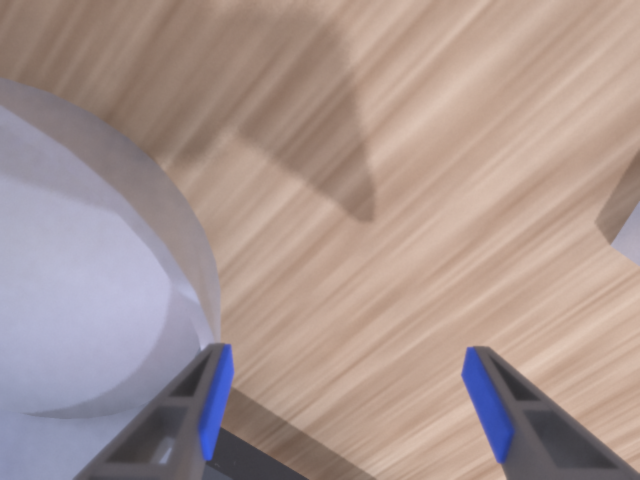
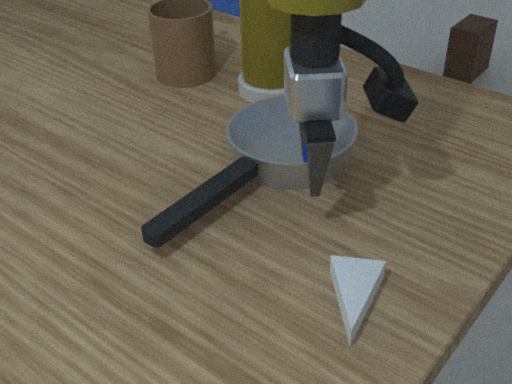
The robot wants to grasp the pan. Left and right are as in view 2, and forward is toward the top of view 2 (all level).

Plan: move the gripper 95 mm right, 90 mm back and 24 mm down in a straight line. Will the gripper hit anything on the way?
No.
